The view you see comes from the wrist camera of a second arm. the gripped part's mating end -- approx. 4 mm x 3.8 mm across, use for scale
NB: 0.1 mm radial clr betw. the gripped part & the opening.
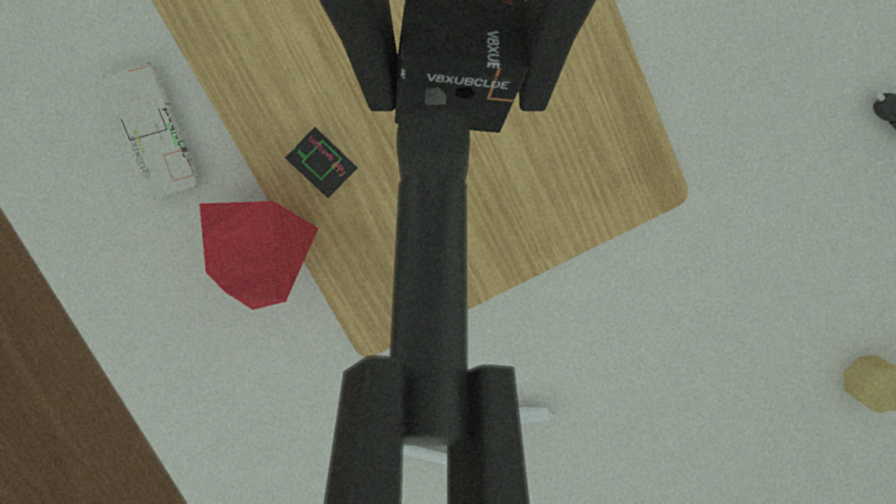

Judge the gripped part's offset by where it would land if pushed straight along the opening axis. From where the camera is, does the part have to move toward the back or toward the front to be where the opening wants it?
back
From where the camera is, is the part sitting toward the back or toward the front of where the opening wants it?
front
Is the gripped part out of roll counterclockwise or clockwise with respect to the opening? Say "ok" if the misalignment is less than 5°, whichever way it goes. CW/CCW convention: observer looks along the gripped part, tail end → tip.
counterclockwise
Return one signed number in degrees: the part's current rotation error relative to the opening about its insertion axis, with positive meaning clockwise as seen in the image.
-8
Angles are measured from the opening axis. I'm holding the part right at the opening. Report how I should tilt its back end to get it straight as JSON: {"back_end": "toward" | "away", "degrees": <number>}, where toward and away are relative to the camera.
{"back_end": "away", "degrees": 5}
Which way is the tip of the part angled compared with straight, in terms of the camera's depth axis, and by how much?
Away from the camera, 5°
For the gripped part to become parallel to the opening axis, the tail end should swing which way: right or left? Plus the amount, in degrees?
right, 1°
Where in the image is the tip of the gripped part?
(434,93)
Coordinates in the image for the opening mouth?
(464,92)
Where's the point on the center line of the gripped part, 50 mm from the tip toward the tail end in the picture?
(428,355)
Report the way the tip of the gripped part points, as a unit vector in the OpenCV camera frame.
[0.00, -0.90, 0.43]
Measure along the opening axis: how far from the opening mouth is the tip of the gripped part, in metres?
0.0021 m
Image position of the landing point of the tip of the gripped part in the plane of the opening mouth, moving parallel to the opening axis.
(434,84)
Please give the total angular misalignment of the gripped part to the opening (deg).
5°
